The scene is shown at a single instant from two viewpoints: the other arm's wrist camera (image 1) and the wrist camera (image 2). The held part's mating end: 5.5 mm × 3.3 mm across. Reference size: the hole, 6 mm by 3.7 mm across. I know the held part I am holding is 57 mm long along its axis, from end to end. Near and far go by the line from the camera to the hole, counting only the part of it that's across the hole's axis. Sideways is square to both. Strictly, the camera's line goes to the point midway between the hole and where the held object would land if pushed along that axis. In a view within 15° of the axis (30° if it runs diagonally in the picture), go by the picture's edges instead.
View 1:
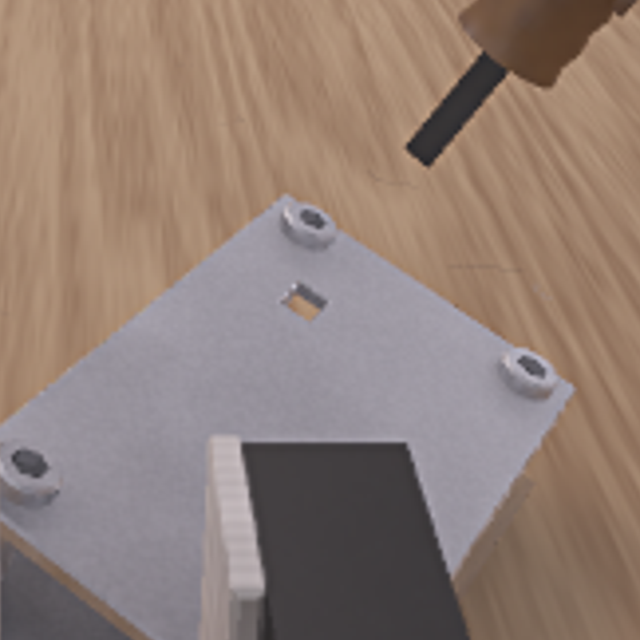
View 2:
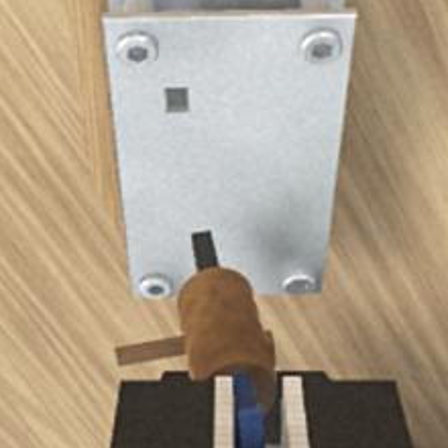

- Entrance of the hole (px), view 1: [305, 300]
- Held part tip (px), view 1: [420, 153]
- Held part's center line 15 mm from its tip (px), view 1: [514, 40]
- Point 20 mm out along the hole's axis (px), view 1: [382, 163]
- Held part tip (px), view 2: [202, 244]
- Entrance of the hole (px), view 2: [177, 101]
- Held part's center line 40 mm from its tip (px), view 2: [247, 439]
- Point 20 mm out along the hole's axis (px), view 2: [177, 186]
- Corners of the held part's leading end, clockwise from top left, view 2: [190, 232], [210, 229], [213, 255], [193, 258]
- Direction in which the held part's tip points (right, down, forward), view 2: [-0.16, -0.59, 0.79]
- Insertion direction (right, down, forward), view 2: [-0.03, -0.74, 0.67]
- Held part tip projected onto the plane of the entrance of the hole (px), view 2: [199, 127]
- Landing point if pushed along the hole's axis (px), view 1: [310, 343]
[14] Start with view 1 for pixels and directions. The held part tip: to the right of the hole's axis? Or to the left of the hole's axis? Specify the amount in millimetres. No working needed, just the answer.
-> Right, 3 mm
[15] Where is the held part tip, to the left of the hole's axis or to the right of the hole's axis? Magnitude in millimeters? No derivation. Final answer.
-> Right, 3 mm
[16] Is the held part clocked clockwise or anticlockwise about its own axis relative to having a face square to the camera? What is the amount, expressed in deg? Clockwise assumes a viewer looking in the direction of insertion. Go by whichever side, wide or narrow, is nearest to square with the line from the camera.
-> Hard to tell from this view: probably between 15.0 deg clockwise and 19.0 deg anticlockwise. I'd look again from closer, or from another side.
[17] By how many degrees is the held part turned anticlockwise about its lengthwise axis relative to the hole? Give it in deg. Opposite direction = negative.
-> 3.9
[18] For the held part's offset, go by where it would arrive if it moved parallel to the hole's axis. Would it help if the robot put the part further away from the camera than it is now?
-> Yes
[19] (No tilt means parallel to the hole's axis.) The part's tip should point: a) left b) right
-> b
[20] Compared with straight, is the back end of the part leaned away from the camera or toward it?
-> Away from the camera
